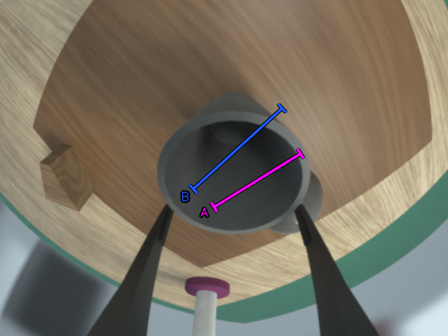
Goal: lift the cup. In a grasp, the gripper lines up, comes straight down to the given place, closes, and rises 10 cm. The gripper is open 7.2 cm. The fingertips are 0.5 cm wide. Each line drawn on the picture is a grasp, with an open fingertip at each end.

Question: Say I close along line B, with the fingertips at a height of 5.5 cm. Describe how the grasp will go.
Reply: It's held firmly, and lifts cleanly.
